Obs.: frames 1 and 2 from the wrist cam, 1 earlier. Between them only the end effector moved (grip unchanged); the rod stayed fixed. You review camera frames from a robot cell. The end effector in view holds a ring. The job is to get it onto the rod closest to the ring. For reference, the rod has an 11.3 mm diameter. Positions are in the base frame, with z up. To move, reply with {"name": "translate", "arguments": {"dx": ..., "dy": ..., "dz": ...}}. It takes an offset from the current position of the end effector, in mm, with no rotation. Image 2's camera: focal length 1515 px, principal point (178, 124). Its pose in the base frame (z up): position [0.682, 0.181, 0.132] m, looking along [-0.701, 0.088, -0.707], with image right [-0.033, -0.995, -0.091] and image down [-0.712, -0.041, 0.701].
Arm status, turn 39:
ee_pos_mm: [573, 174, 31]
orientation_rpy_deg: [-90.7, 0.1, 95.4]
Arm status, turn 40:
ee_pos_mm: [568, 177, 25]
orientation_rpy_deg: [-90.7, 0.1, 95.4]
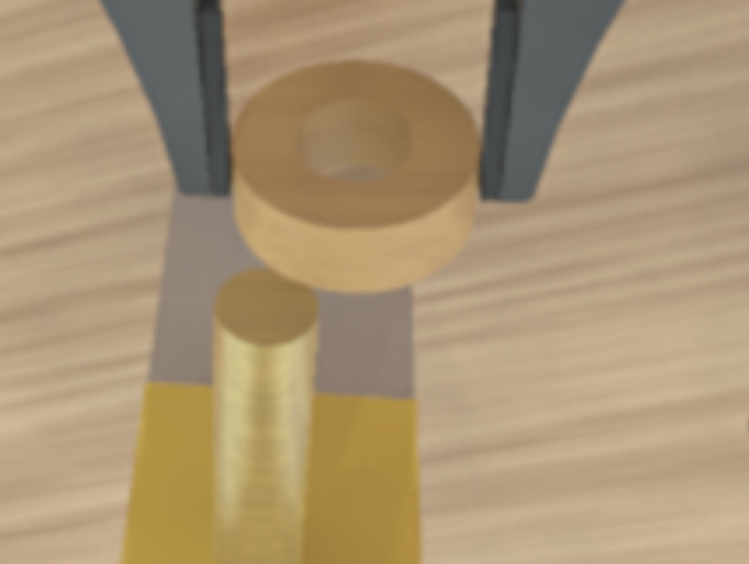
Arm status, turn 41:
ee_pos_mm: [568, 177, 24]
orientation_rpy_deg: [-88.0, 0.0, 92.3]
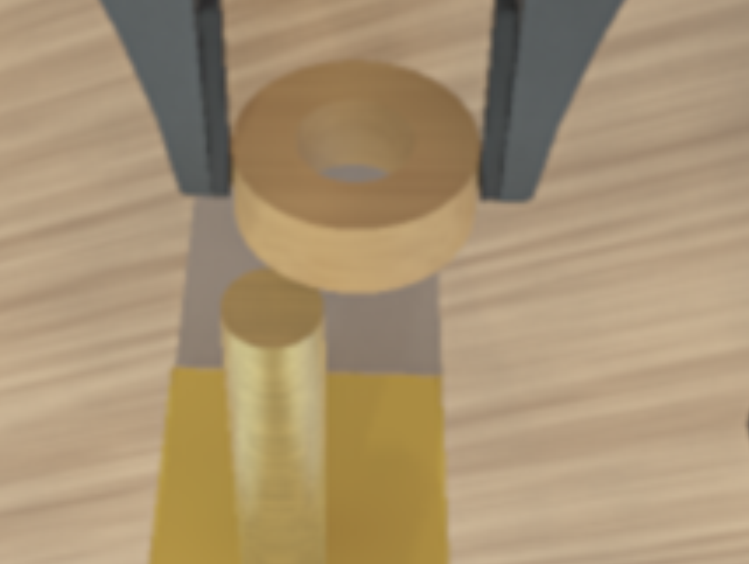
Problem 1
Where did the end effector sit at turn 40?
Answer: [568, 177, 25]
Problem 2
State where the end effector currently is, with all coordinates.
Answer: [568, 177, 24]
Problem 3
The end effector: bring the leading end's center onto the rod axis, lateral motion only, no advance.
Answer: {"name": "translate", "arguments": {"dx": 0, "dy": 9, "dz": 6}}
